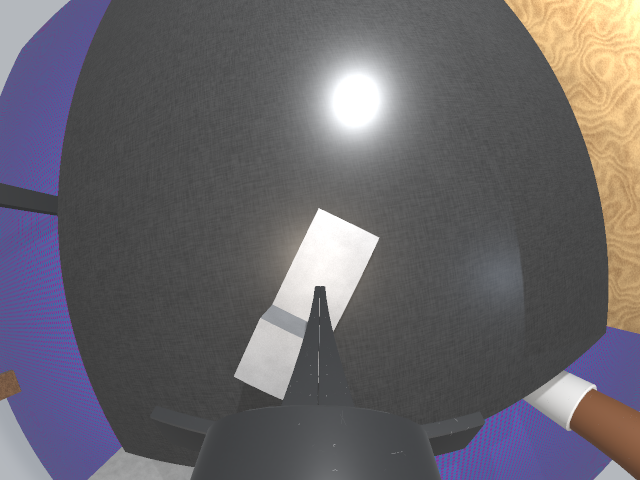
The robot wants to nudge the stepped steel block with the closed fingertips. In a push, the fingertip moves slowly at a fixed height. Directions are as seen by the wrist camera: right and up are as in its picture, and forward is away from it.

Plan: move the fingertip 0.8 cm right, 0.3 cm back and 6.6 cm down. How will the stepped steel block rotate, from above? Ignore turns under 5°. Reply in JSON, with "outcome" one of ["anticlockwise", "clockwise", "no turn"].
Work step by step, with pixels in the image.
The push goes from [320, 288] to [330, 374].
In the image, it goes mostly down.
The center of mass is at [299, 327]. Projected to the push's height, it's at [296, 335].
The push's line passes right of the center of mass.
Pushing down, right of the center of mass, turns it clockwise.
Answer: {"outcome": "clockwise"}

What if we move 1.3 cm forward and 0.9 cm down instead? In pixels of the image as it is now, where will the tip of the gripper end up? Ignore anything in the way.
[320, 296]

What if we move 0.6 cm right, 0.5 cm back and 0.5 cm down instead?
[328, 297]

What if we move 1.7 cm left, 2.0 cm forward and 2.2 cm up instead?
[297, 255]
